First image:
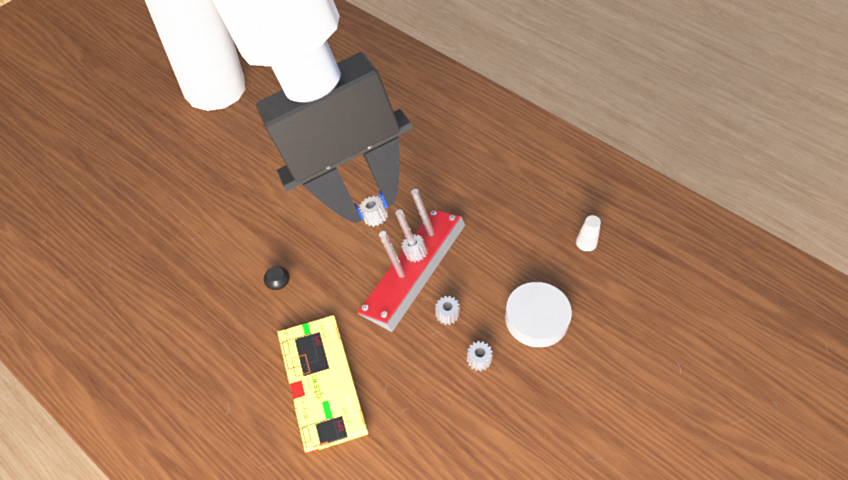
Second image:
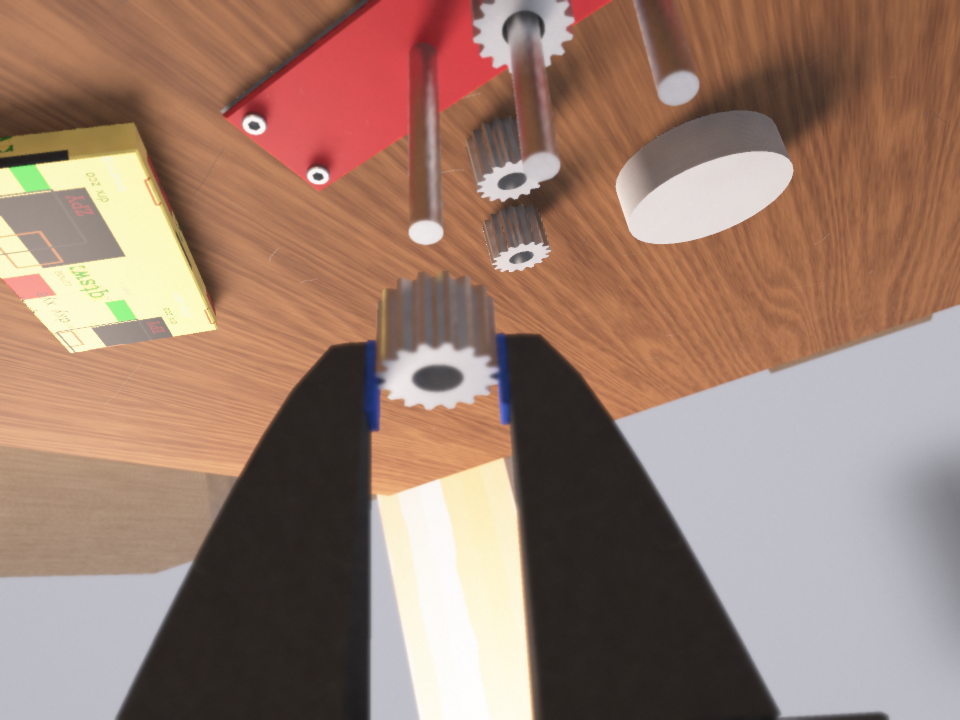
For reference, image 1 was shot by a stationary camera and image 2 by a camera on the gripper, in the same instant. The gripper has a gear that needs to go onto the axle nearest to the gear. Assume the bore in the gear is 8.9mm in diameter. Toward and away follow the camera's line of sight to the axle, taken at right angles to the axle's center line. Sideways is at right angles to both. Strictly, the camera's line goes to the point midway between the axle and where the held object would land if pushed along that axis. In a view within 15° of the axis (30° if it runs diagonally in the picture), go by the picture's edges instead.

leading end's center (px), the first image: [376, 217]
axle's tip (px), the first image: [382, 233]
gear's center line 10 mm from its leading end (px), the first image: [372, 208]
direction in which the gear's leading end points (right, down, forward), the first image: [0.27, 0.65, 0.71]
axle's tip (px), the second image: [426, 232]
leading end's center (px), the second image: [435, 307]
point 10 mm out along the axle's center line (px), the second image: [426, 272]
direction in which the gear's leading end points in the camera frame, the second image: [-0.05, -0.83, 0.55]
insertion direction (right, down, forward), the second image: [-0.05, -0.82, 0.56]
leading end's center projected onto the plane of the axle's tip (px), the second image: [433, 229]
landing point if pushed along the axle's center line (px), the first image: [383, 232]
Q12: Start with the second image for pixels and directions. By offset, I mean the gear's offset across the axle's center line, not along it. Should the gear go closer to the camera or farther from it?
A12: Farther
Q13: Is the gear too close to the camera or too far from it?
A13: Too close
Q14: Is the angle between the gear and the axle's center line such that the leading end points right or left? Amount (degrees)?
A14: 0°
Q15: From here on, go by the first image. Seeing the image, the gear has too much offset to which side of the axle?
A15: The right
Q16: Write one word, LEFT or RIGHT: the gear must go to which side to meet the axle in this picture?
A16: LEFT
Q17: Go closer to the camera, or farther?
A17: Closer.
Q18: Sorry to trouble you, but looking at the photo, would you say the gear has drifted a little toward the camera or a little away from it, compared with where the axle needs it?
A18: away
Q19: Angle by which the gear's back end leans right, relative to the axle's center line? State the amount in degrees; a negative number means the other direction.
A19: 0
